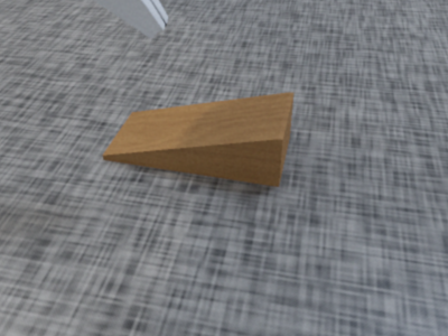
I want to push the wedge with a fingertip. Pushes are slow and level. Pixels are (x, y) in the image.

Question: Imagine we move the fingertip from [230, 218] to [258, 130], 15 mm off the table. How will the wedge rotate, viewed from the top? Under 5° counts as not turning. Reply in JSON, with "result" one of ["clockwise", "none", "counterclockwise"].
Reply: {"result": "counterclockwise"}
